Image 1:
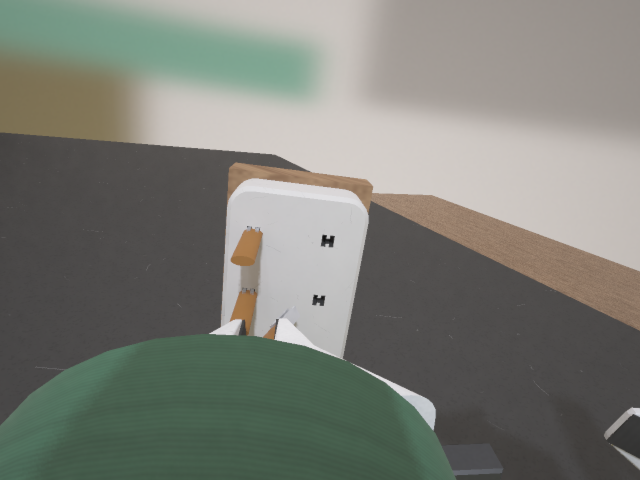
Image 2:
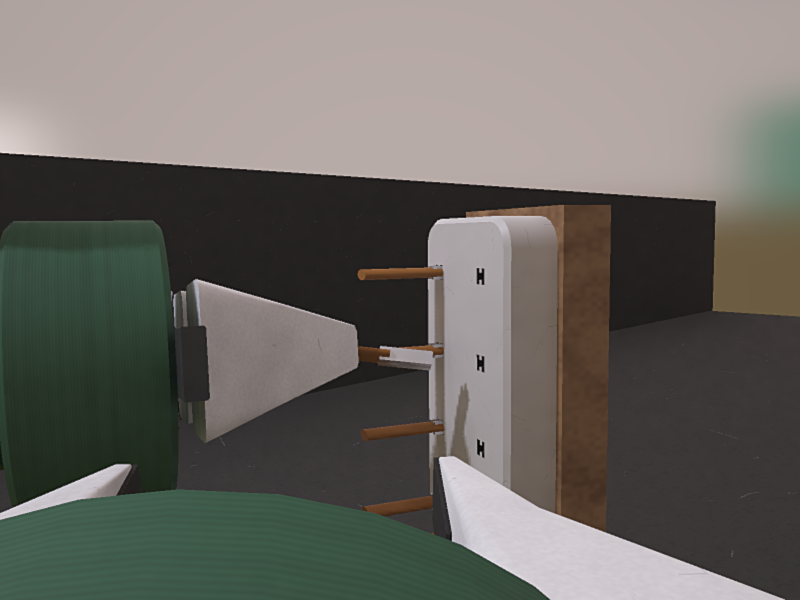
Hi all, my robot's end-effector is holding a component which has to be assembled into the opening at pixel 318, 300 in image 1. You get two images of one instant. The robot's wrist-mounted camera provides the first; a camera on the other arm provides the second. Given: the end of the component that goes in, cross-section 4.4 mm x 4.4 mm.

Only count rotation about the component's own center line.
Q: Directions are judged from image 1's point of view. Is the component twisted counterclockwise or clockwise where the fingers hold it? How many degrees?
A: 25 degrees counterclockwise
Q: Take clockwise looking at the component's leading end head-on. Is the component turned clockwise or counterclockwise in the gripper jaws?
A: clockwise
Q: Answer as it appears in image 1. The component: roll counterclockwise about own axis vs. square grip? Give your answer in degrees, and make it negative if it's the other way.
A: 25
